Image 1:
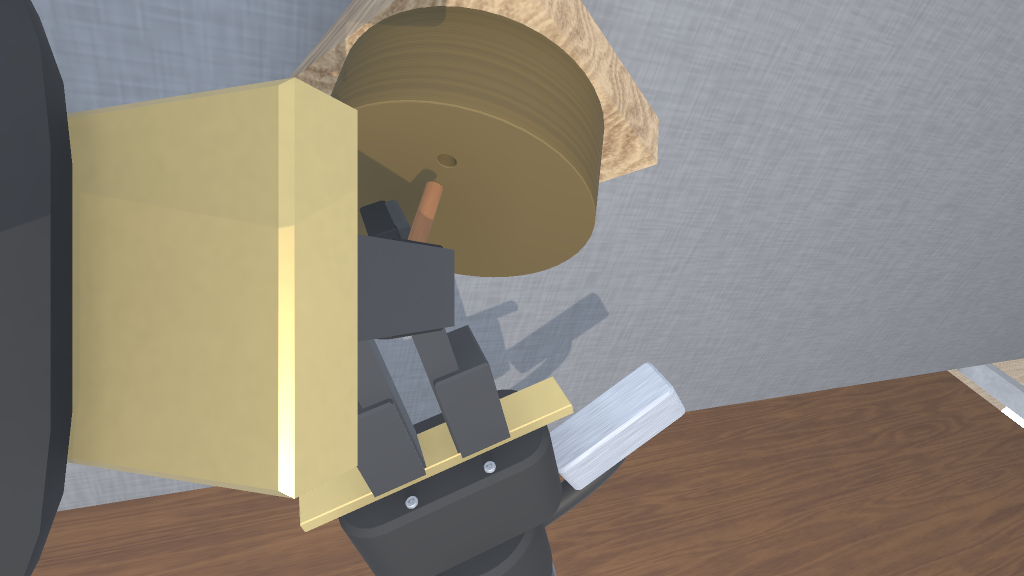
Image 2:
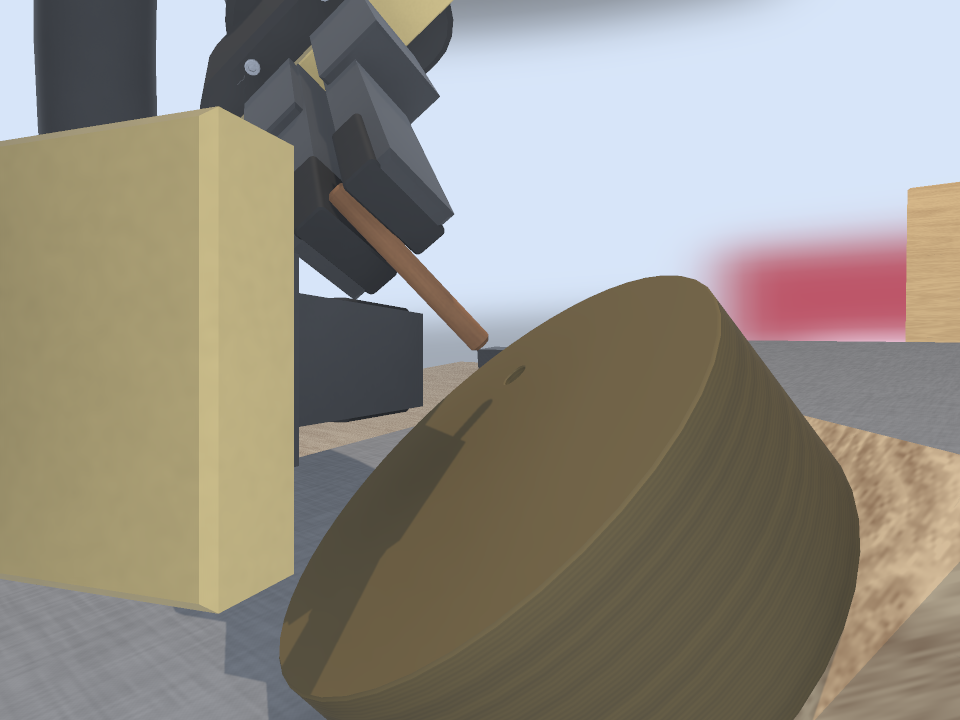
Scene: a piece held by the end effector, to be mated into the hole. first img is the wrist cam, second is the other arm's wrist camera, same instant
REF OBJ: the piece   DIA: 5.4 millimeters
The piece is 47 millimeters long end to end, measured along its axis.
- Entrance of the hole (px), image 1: x=446, y=161
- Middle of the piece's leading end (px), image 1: x=435, y=184
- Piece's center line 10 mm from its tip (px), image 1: x=426, y=210
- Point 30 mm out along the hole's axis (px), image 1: x=426, y=240
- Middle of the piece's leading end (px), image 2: x=482, y=344
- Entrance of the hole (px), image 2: x=514, y=375
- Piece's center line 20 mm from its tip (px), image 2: x=422, y=281
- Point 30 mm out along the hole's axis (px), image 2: x=429, y=277
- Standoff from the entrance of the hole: 10.1 mm
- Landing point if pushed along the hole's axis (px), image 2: x=510, y=376
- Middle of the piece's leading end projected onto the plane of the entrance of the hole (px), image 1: x=442, y=159
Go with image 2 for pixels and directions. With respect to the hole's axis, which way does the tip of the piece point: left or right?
Right
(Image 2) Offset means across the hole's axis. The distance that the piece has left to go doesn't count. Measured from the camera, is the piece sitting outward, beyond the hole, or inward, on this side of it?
Outward
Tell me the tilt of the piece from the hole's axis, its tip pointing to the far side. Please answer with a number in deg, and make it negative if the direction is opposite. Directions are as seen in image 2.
-1
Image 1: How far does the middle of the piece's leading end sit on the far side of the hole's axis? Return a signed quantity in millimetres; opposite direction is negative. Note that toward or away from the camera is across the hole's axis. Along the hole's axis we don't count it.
-0.2
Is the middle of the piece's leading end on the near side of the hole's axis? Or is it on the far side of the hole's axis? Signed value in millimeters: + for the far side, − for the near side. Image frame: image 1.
-0.2
